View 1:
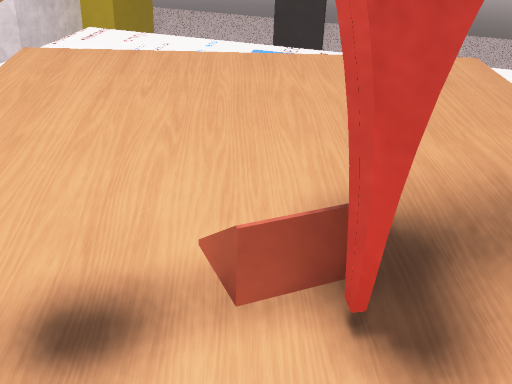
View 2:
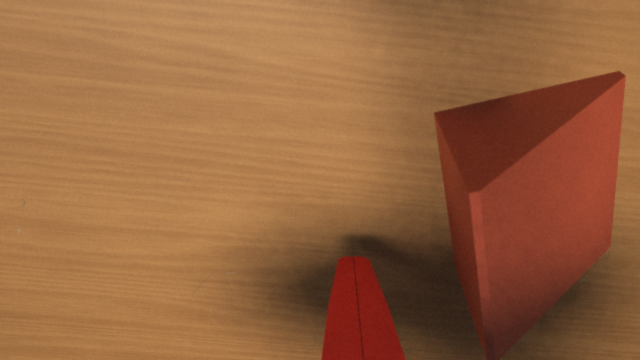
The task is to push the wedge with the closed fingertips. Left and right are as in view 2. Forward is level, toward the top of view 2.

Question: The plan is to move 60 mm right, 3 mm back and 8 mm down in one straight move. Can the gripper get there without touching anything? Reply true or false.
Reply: false

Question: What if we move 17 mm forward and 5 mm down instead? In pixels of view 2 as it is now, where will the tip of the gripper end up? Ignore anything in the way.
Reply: (354, 199)

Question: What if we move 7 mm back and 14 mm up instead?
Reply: (355, 321)

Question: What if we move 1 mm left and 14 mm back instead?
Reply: (348, 298)

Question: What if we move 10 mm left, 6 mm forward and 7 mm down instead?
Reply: (316, 228)
